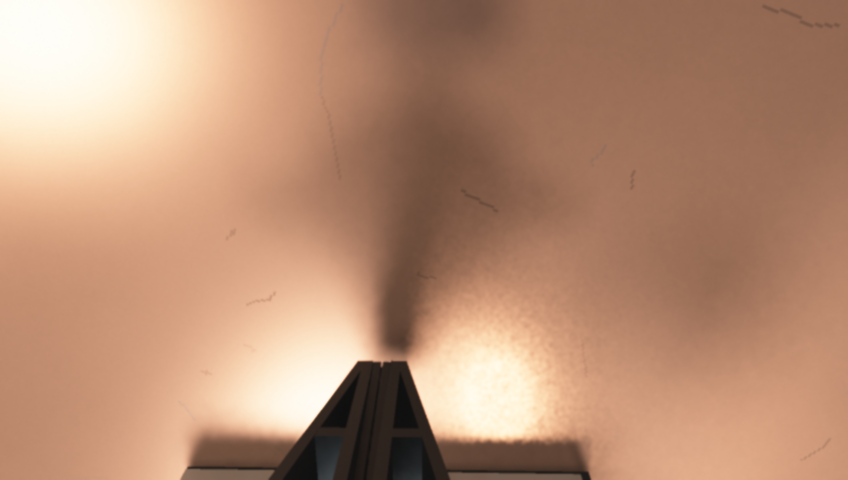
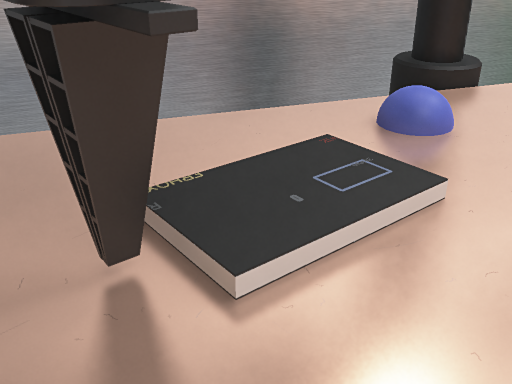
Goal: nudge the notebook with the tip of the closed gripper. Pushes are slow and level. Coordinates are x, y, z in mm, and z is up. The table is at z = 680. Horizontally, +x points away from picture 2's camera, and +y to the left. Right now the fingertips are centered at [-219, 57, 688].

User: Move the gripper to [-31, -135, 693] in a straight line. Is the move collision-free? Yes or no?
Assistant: No
